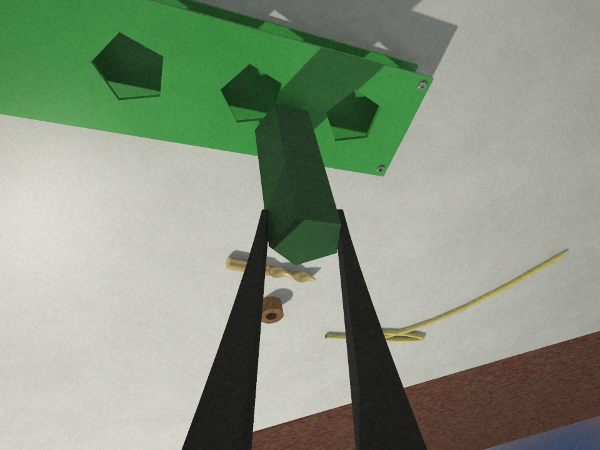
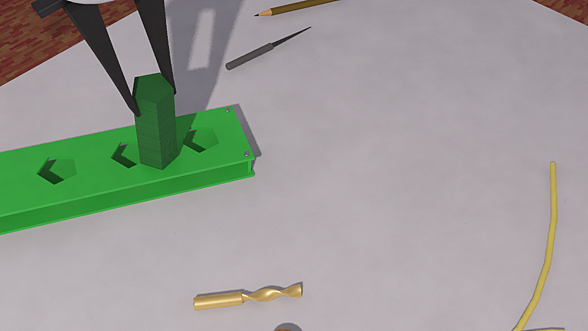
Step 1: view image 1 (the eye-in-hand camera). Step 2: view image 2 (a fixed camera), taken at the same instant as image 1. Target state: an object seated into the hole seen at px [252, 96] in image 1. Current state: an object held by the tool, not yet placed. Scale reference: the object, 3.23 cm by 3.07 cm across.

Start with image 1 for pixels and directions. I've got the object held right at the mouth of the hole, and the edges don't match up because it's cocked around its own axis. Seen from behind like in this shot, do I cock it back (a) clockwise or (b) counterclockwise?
a
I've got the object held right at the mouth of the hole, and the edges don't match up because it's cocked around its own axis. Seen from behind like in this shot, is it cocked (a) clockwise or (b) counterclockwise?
b
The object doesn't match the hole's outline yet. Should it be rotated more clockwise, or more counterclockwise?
It should be rotated more clockwise.
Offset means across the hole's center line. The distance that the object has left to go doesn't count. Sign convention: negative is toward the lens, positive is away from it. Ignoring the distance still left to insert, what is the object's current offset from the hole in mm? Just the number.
21.3
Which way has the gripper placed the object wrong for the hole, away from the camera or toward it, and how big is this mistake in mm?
Away from the camera, 21.3 mm.
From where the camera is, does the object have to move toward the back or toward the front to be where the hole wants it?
front
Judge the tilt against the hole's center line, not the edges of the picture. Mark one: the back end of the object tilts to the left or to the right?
left
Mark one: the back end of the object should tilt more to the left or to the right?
right
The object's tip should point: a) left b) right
a
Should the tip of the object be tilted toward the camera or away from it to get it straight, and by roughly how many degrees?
Away from the camera, 6°
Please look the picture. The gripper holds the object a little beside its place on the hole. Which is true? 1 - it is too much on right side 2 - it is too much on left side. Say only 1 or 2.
1
